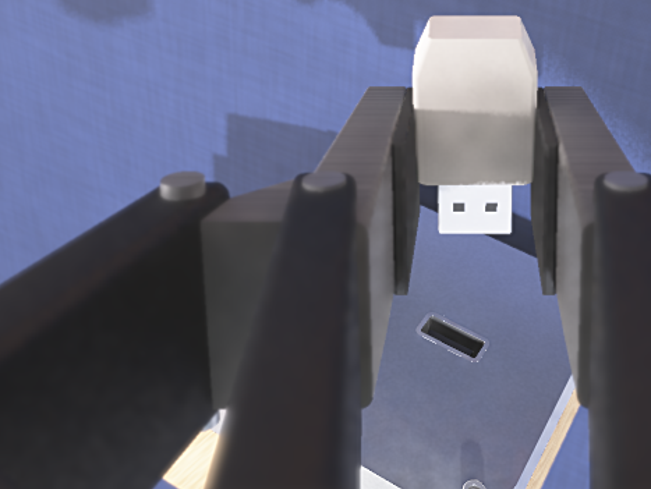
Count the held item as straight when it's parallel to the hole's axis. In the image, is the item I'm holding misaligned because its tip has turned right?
Yes
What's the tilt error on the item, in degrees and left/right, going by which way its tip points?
8° right
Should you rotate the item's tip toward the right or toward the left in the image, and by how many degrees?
Toward the left, 8°
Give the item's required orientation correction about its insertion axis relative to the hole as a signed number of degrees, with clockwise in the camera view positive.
26°
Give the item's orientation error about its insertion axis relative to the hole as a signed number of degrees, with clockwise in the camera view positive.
-26°
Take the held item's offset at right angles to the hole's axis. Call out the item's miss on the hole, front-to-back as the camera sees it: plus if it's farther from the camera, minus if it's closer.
-9.9 mm
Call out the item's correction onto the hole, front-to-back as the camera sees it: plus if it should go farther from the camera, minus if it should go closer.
+9.9 mm
